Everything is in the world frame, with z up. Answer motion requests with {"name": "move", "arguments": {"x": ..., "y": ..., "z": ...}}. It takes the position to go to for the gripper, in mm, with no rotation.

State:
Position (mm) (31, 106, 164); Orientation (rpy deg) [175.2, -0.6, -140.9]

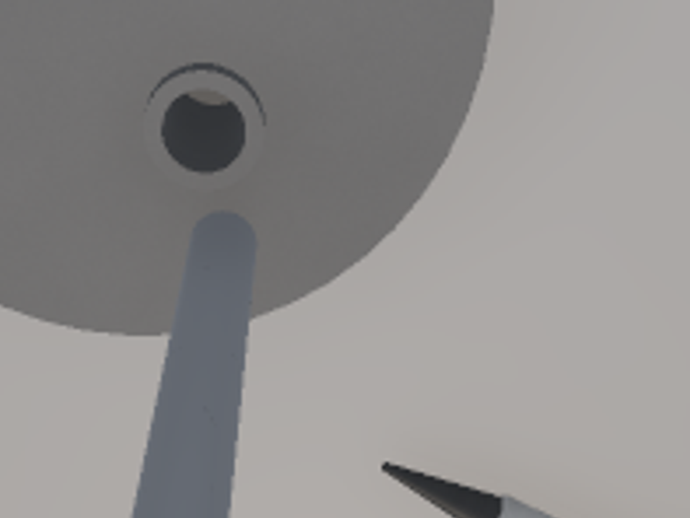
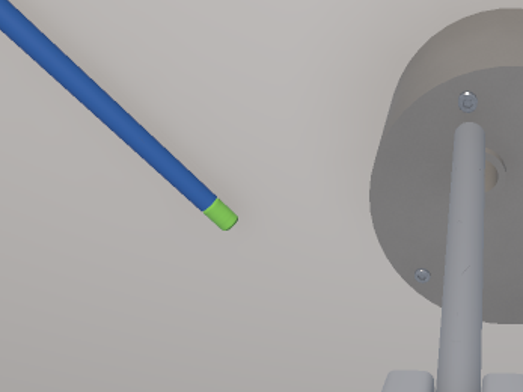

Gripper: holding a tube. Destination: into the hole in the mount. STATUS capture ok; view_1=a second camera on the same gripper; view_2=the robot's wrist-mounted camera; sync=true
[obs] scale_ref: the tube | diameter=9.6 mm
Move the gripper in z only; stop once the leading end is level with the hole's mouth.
{"name": "move", "arguments": {"x": 31, "y": 106, "z": 160}}

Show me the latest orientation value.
[175.2, -0.6, -140.9]
